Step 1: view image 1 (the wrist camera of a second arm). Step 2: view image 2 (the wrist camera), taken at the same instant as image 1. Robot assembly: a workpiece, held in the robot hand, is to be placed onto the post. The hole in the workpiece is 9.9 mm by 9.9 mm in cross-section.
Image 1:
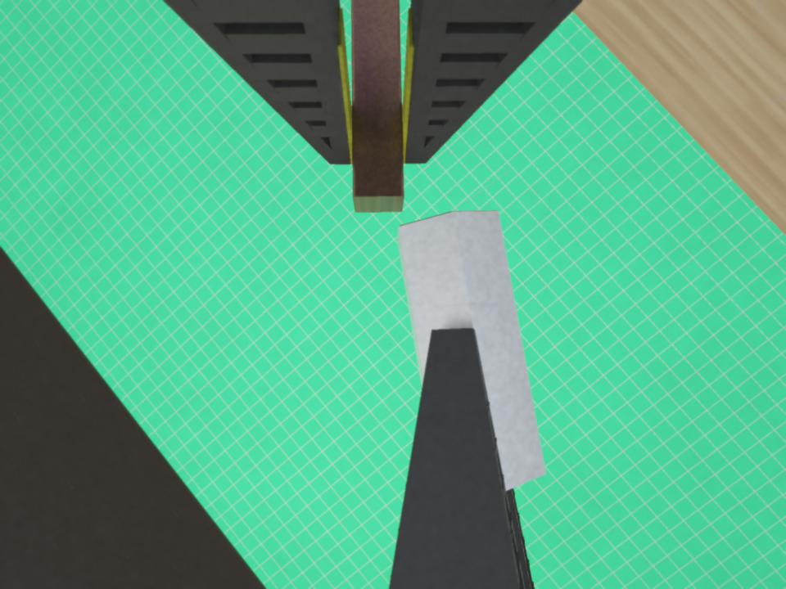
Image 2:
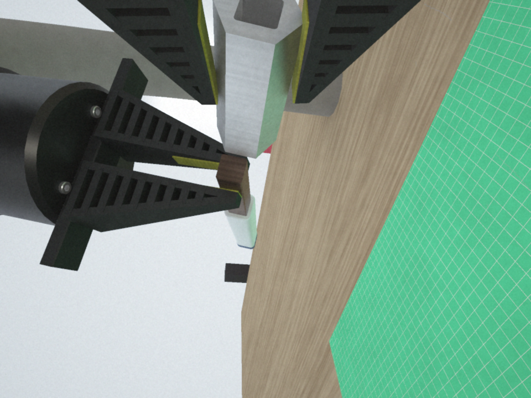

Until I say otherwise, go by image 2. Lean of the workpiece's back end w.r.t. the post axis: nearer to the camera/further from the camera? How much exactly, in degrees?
Further, 6°
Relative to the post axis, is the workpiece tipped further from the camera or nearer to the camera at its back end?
Further
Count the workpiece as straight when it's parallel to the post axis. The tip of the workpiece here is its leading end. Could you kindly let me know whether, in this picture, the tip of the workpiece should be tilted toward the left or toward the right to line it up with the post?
The tip should be tilted toward the right.
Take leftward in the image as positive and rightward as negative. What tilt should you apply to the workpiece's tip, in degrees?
-7°
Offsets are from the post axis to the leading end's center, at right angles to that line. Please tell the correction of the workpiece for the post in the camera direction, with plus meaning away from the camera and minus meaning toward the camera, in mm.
-11.1 mm
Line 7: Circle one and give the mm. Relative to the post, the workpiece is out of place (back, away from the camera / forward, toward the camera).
Back, away from the camera, 11.1 mm
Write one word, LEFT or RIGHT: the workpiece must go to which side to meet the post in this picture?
LEFT
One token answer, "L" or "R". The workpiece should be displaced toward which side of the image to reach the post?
L
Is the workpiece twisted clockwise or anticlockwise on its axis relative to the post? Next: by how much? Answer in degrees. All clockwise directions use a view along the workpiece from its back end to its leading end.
0°
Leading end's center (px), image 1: (444, 223)
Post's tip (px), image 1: (378, 204)
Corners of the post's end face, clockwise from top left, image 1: (352, 196), (404, 196), (402, 212), (355, 212)
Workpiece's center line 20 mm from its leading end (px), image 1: (462, 324)
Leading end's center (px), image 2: (246, 133)
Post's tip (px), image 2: (231, 168)
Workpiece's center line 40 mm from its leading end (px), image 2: (256, 41)
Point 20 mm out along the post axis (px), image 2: (226, 143)
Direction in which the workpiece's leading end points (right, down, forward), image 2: [-0.11, 0.40, 0.91]
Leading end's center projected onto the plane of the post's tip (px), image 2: (246, 137)
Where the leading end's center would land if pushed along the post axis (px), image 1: (444, 208)
